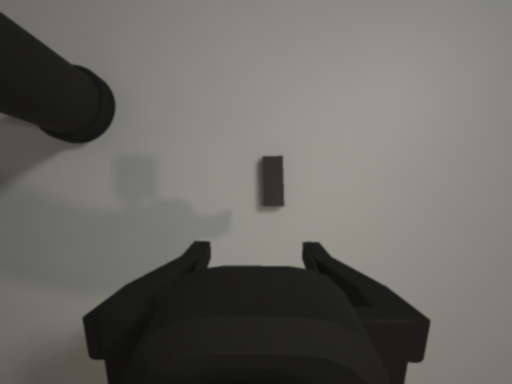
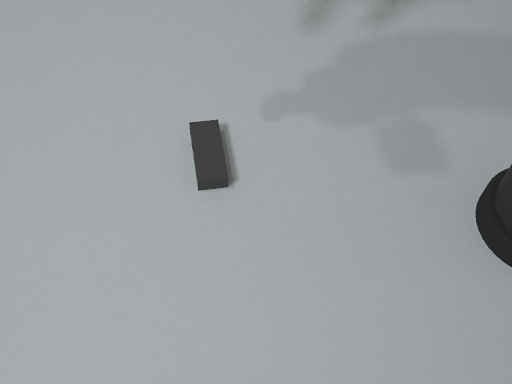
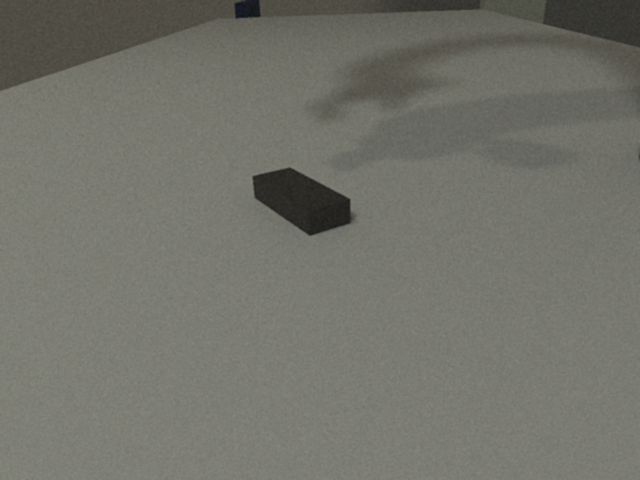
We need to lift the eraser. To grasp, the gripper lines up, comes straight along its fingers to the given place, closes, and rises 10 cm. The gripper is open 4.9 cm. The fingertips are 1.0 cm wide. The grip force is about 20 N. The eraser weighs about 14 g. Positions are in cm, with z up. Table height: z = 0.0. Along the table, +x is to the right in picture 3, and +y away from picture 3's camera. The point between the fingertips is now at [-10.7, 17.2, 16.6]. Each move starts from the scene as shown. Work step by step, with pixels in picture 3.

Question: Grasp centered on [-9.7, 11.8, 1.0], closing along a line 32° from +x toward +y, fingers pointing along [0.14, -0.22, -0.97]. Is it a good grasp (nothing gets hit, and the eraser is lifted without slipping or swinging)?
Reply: Open fingertips: [258, 203] and [340, 182]
Their height above the table: 1.0 cm
Way in: clear.
The fingers overlap it by 0.4 cm from their tips.
Width at the pads: 2.3 cm
Once gripped, the pads press on it head-on.
Weight: about 14 g
Center of mass: [298, 198]
The pads can hold that.
Answer: Yes

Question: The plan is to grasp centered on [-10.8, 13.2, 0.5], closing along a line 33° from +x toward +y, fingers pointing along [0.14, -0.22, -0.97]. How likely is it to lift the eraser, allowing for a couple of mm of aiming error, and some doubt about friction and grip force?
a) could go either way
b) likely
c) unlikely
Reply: Open fingertips: [240, 202] and [319, 181]
Their height above the table: 0.5 cm
Way in: clear.
The fingers overlap it by 1.0 cm from their tips.
Width at the pads: 2.3 cm
Once gripped, the pads press on it head-on.
Weight: about 14 g
Center of mass: [298, 198]
The pads can hold that.
Answer: b

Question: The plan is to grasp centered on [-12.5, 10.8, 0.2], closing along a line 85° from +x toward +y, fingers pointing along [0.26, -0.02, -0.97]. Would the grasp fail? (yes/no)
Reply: Open fingertips: [233, 238] and [255, 197]
Their height above the table: 0.2 cm
Way in: a finger hits the eraser at [252, 176].
Answer: yes

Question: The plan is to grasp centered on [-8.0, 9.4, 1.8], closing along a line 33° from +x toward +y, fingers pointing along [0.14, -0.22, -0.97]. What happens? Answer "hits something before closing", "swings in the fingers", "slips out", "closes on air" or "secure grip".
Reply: Open fingertips: [288, 207] and [375, 183]
Their height above the table: 1.8 cm
Way in: clear.
Between the pads: nothing. They close 0.4 cm short of it.
Answer: closes on air
